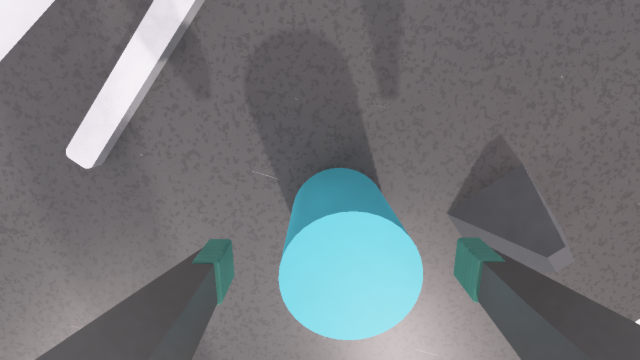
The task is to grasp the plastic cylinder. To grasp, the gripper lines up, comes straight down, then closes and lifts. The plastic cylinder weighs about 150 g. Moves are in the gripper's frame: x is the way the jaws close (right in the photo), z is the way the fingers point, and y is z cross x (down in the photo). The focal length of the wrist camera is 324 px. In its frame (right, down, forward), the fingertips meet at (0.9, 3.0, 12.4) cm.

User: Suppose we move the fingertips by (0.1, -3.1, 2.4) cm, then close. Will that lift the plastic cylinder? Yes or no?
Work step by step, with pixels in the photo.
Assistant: Open fingertips: (244, 165) and (441, 164)
Their height above the table: 4.2 cm
Way in: clear.
Between the pads: nothing. They close 0.4 cm to the side of it.
Answer: No

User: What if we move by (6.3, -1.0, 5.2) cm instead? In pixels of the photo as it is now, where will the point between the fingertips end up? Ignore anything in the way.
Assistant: (455, 191)
